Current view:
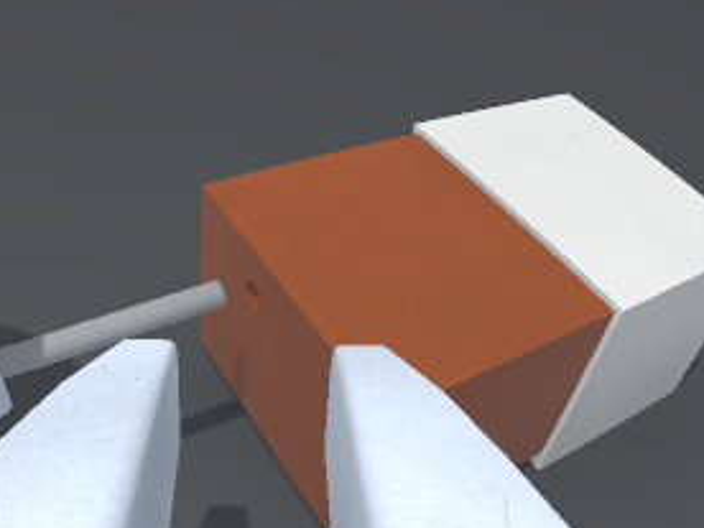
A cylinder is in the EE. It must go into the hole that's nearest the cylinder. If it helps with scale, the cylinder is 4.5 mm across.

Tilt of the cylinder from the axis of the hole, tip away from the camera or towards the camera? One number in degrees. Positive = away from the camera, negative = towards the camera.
0
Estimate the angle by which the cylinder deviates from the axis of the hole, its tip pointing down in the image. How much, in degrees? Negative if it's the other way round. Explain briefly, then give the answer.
Tip at [219, 293]
30 mm back along its center line: [47, 349]
If it were straight, that would be at [47, 348]
The difference has a component of 0.5 px down in the image
At about 6.43 px/mm, that's 0.5 / 6.43 = 0.1 mm
Its back end leans asin(0.1 / 30) = 0° that way
=> 0
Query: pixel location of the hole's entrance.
[252, 294]
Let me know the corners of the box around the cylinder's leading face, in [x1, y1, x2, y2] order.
[213, 280, 225, 306]
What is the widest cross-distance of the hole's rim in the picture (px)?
30
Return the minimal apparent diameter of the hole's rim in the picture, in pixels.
11
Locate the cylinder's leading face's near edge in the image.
[223, 291]
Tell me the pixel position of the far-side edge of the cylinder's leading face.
[215, 294]
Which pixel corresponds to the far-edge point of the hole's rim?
[247, 296]
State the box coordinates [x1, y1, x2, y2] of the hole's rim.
[245, 280, 259, 308]
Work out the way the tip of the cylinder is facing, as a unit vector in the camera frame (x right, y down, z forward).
[0.87, -0.30, 0.39]
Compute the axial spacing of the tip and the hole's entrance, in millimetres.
6.3
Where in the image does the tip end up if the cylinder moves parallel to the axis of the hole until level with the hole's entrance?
[253, 282]
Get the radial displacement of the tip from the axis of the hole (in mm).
2.6
